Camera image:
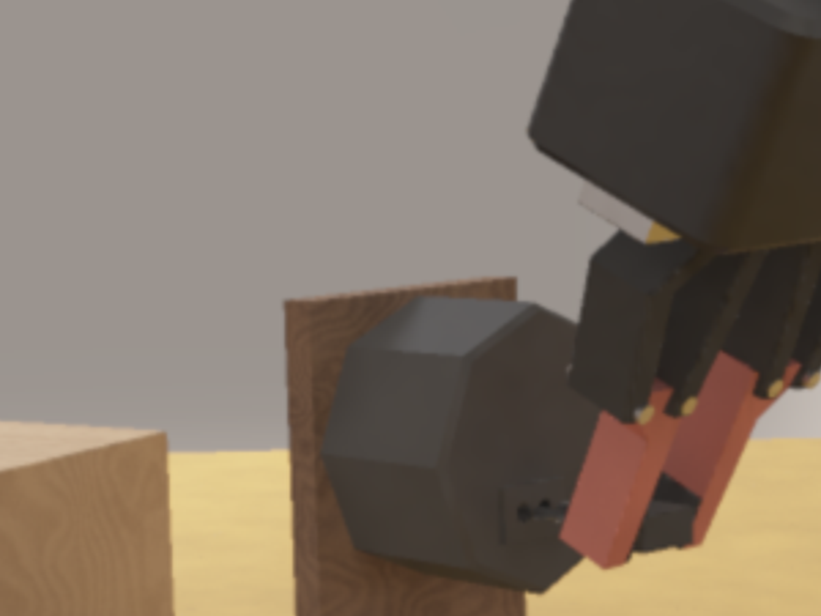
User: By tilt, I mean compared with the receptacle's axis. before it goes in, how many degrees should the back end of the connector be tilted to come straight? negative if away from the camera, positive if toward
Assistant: -5°
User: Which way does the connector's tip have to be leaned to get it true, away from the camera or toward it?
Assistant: Toward
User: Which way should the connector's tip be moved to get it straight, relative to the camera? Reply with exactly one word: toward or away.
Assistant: toward
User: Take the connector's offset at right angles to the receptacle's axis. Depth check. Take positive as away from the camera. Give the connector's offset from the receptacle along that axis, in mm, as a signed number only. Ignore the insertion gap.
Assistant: +3.1
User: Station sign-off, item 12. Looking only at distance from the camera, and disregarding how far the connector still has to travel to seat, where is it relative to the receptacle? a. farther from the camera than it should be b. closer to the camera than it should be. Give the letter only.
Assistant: a
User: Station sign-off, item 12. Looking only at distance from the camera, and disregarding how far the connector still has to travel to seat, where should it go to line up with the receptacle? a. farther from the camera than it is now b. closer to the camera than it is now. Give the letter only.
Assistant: b
